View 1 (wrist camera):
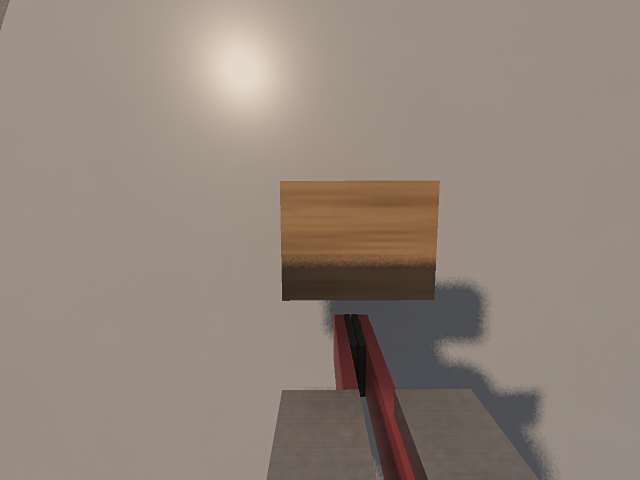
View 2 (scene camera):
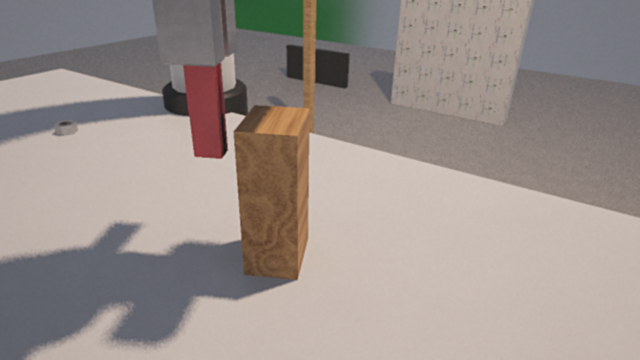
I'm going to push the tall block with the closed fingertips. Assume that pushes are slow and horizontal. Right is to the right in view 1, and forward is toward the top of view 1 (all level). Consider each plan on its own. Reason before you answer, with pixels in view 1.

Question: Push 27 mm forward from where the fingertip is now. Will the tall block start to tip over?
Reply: Center of mass: [346, 224]
Path: [350, 336] to [351, 251]
The push is 61 mm up, and the edge of the base is 15 mm past the center of mass.
Tipping takes table friction over about 0.2, and most tables have more.
Answer: Yes

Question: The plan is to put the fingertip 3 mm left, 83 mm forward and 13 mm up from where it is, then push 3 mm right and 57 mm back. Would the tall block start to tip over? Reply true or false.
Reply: Center of mass: [346, 224]
Path: [345, 39] to [355, 267]
The push is 74 mm up, and the edge of the base is 15 mm past the center of mass.
Tipping takes table friction over about 0.2, and most tables have more.
Answer: true
